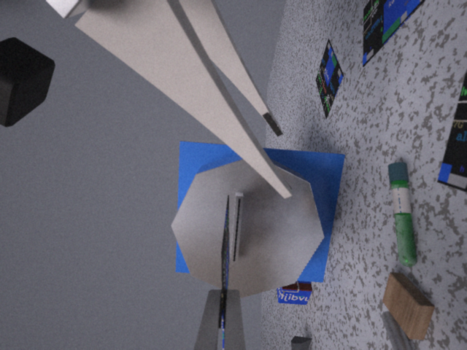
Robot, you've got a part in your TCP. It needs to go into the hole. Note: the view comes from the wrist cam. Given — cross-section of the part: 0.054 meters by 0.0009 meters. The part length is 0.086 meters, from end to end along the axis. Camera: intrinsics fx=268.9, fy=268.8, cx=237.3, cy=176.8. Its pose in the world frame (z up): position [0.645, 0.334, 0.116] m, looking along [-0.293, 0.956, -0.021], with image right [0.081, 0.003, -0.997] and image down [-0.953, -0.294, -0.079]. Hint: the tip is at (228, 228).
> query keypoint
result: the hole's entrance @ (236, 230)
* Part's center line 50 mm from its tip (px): (226, 263)
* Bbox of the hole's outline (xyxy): [233, 199, 240, 260]
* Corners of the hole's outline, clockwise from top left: (238, 199), (240, 199), (235, 260), (233, 260)
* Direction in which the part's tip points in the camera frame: [0.00, -0.23, 0.97]
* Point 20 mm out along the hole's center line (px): (236, 242)
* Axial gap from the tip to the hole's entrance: 9 mm
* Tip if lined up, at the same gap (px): (236, 235)
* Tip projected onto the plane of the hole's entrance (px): (229, 223)

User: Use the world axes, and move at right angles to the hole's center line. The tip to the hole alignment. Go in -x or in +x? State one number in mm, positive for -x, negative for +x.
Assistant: 6

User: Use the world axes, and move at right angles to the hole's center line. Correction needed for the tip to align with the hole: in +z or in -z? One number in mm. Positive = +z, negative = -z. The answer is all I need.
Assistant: -7

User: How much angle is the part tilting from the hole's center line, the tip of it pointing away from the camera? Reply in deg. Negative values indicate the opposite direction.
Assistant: 0.0

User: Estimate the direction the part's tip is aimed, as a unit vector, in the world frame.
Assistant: [-0.07, 1.00, 0.00]

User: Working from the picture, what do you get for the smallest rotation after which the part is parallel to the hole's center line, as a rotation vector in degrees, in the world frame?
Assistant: [0, 0, 0]

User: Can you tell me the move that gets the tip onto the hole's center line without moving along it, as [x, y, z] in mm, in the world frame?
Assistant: [-5.6, -0.4, -6.7]

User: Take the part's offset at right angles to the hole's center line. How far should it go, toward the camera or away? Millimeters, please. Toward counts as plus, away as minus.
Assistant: -6 mm

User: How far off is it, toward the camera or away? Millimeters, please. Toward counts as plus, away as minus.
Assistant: +6 mm

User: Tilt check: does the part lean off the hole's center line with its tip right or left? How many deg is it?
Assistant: 0.0 deg

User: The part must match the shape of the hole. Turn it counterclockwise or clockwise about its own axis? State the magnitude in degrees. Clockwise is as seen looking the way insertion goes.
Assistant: Clockwise, 4.7 deg

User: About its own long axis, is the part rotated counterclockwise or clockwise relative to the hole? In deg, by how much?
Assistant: Counterclockwise, 4.7 deg
